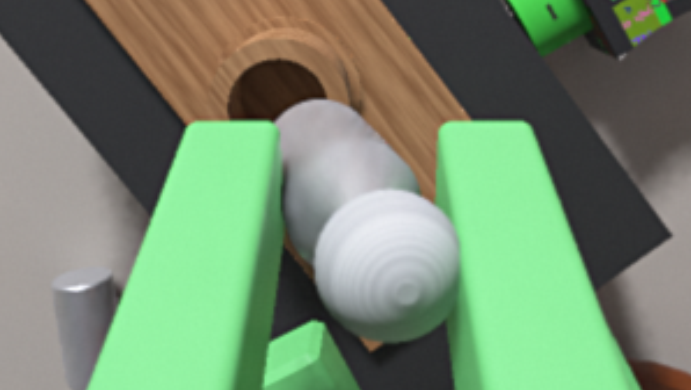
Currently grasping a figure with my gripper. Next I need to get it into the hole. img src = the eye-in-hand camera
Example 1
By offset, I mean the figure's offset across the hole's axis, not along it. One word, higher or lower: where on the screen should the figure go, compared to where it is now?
higher
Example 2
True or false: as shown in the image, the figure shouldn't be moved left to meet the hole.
False
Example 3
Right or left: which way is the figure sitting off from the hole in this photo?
right
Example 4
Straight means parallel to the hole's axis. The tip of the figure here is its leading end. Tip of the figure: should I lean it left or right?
Right.
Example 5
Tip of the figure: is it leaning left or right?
Left.
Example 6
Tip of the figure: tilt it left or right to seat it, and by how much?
Right by 11°
